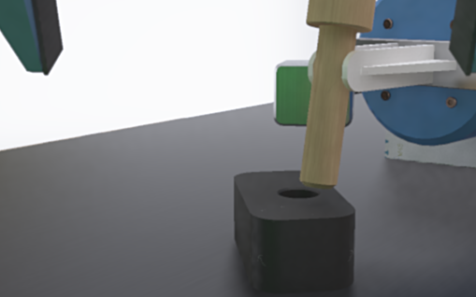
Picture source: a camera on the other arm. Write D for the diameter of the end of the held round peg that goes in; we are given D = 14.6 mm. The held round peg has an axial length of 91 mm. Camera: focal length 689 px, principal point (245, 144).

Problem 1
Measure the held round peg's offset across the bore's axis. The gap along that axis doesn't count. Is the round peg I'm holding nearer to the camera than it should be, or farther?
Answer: It's nearer than it should be.
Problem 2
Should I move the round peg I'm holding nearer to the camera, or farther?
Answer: I should move it farther.
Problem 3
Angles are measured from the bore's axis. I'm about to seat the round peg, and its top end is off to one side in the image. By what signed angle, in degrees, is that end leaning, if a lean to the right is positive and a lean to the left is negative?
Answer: 7°
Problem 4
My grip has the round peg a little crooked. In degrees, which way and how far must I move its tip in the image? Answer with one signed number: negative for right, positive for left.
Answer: -7°
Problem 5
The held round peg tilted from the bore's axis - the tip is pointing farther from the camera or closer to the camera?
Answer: closer
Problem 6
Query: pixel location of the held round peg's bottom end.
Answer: (317, 186)
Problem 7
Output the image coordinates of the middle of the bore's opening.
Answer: (298, 192)
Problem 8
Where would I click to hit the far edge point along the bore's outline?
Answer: (298, 187)
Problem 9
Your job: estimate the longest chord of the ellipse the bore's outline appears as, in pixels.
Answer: 40 px
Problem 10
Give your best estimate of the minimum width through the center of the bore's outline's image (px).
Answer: 10 px
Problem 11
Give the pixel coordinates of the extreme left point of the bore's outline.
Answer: (278, 192)
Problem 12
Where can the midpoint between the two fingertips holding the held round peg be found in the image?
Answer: (327, 71)
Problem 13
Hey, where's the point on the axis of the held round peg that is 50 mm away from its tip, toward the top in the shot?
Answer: (334, 58)
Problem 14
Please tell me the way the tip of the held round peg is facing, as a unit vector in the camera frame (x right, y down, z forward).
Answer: [-0.12, 0.99, 0.07]
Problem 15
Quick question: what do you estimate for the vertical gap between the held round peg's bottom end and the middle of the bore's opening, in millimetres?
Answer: 5.8 mm
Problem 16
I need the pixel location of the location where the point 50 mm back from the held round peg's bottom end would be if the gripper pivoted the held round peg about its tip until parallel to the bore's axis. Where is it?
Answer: (319, 57)
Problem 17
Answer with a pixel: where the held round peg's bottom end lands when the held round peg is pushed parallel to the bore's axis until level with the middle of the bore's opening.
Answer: (317, 201)
